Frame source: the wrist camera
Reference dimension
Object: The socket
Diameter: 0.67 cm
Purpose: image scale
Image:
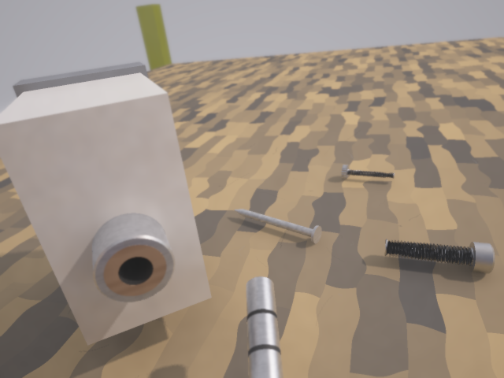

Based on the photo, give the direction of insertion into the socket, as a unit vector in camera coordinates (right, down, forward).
[-0.40, -0.37, 0.84]

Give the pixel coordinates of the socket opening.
(136, 271)

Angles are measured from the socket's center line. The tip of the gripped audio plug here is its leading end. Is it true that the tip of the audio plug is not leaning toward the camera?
No

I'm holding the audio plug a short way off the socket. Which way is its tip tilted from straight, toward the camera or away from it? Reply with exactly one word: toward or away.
toward

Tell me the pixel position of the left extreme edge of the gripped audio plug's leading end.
(250, 283)

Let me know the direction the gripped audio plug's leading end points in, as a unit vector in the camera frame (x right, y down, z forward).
[-0.04, -0.62, 0.79]

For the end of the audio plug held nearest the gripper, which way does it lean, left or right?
left

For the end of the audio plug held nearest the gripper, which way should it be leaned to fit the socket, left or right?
right

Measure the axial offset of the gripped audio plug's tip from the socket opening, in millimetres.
2.8

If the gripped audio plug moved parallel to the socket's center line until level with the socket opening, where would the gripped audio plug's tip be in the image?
(254, 275)

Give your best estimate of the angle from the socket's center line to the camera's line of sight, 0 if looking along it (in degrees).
35

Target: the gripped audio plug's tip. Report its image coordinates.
(259, 282)

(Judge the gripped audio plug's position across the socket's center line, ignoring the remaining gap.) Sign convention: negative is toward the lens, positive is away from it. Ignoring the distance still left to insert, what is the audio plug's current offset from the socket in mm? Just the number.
16.1

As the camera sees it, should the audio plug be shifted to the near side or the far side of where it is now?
the near side

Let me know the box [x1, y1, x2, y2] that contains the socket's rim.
[118, 256, 153, 285]

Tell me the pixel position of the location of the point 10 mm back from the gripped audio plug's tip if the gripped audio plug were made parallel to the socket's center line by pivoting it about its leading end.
(279, 311)
